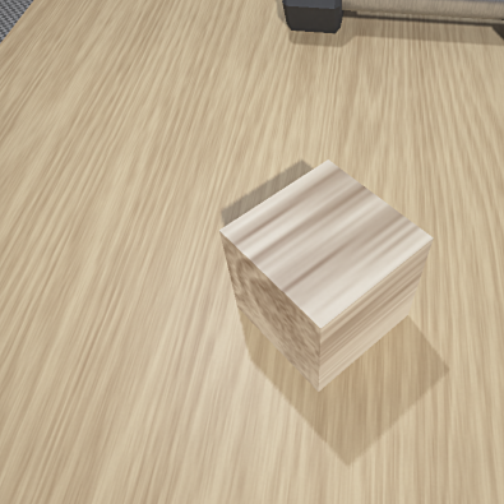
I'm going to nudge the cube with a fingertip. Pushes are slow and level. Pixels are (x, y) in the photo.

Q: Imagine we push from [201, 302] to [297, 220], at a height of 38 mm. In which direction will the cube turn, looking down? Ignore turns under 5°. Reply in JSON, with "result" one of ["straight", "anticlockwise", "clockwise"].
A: {"result": "clockwise"}
